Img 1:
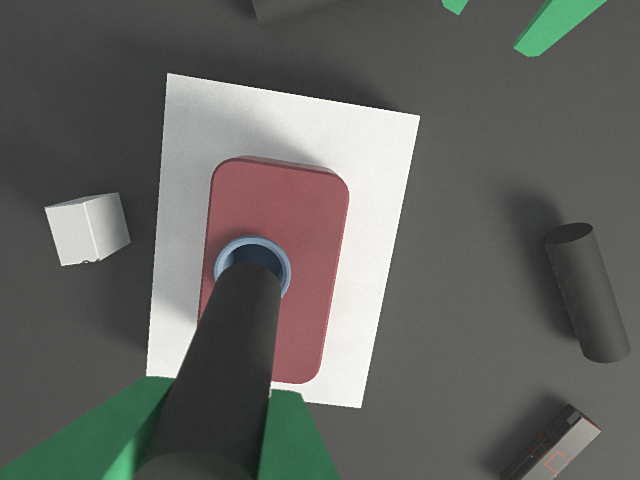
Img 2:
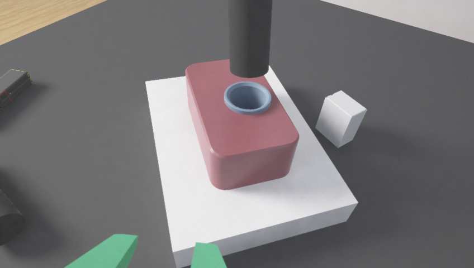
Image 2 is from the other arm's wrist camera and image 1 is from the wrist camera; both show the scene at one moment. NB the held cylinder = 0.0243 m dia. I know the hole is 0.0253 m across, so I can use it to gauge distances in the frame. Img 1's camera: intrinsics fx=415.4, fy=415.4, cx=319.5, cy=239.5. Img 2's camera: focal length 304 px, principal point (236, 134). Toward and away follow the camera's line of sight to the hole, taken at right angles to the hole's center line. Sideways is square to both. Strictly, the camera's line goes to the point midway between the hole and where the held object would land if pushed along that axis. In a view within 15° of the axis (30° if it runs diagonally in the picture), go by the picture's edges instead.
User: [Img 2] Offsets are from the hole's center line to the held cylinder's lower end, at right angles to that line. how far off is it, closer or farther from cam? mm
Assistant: closer, 0.7 mm

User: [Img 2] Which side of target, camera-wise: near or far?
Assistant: Near.

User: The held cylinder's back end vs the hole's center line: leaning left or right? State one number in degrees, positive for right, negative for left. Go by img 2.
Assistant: -4

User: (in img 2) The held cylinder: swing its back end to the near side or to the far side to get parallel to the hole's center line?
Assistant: Near side

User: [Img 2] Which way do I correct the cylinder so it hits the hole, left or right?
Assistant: right

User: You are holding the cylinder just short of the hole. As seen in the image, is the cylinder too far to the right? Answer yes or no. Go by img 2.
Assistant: No

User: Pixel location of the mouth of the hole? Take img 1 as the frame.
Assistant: (252, 274)

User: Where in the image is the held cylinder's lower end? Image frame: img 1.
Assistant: (248, 291)

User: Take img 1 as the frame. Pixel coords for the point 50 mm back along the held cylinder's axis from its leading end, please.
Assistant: (222, 391)

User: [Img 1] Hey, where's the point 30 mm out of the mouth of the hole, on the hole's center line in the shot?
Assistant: (241, 301)

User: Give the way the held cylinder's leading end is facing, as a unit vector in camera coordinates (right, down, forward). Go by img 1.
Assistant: [-0.03, -0.39, 0.92]

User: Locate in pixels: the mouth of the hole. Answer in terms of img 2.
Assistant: (247, 95)

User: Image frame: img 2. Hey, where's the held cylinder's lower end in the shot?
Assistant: (249, 69)

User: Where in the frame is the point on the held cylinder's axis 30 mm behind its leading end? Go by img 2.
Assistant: (249, 19)

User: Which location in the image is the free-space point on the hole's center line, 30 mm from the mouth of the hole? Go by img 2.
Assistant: (251, 56)

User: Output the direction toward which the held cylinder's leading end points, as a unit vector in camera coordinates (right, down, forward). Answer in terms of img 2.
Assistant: [0.01, 0.80, 0.61]

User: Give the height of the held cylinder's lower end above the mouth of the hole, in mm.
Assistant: 21.4 mm

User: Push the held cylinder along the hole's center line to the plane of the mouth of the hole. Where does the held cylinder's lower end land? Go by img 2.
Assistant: (246, 95)

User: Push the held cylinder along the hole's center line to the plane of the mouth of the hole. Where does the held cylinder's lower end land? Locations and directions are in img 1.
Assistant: (254, 273)

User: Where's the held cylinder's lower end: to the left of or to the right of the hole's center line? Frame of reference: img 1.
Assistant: Right

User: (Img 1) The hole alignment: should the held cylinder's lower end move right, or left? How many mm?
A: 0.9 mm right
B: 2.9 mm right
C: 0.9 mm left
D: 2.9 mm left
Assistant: C
